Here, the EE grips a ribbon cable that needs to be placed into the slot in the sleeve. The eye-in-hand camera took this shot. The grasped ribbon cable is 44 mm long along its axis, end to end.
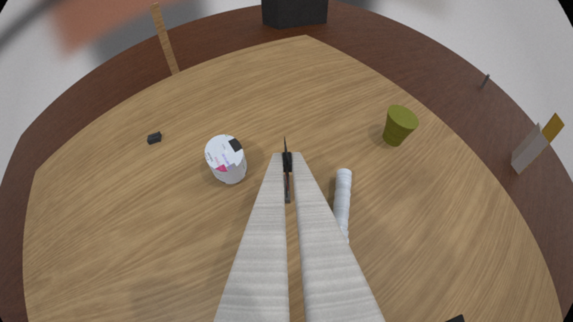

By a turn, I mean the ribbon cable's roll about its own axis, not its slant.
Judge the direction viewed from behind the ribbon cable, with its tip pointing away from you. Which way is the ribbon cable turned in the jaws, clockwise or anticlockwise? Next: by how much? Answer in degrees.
Anticlockwise, 5 degrees
